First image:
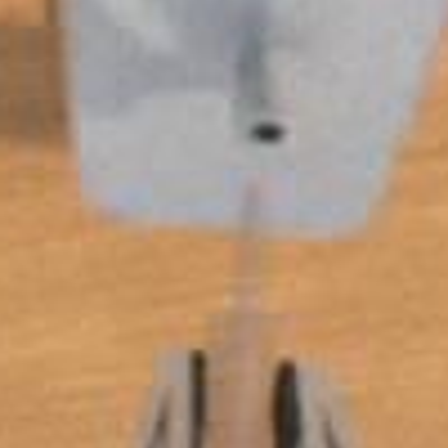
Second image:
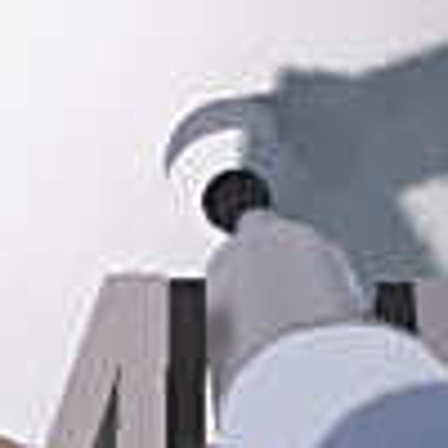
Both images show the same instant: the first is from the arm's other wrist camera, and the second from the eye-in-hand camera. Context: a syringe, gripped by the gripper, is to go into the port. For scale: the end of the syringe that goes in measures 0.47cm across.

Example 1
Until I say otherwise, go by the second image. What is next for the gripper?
Swing the syringe's rear end 2.9 degrees toward the bottom of the picture, pivoting on its tip. Shift the syringe 1.5 mm to the left. Then guide it straight in.
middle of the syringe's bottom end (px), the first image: [255, 189]
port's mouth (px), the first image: [268, 133]
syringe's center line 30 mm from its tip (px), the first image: [239, 377]
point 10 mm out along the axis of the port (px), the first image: [265, 188]
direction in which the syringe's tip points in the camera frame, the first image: [0.09, -0.92, 0.37]
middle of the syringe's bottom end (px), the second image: [259, 234]
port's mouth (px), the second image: [236, 201]
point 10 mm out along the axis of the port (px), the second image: [238, 233]
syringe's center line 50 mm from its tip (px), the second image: [311, 418]
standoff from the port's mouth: 10.3 mm
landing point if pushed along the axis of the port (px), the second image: [256, 200]
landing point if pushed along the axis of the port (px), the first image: [258, 132]

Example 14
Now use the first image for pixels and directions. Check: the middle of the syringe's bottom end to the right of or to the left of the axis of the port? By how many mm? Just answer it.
left, 1.5 mm

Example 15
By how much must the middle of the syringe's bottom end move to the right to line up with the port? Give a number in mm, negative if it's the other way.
1.5
